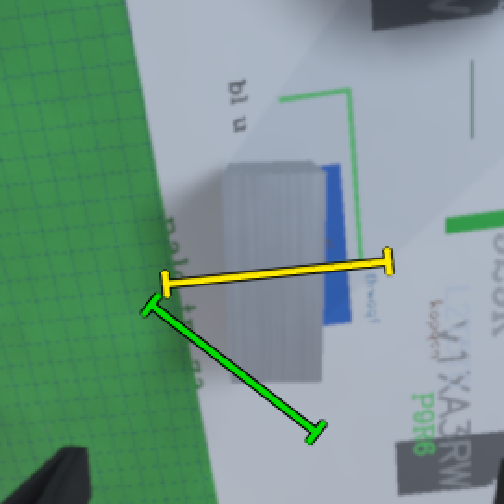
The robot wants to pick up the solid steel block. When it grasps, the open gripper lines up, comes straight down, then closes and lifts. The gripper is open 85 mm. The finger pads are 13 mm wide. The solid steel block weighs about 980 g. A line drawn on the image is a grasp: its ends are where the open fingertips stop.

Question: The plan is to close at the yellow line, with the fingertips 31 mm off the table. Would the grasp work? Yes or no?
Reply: Yes
